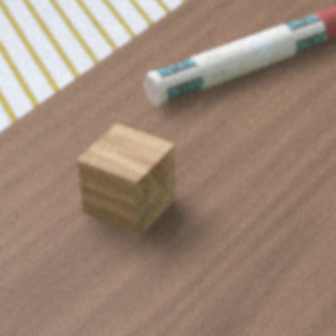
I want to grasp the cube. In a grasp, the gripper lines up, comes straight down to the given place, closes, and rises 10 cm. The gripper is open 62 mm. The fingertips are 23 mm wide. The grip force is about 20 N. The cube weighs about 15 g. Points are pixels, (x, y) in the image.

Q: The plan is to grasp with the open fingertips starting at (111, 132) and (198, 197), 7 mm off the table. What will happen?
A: It slips out as the fingers close.
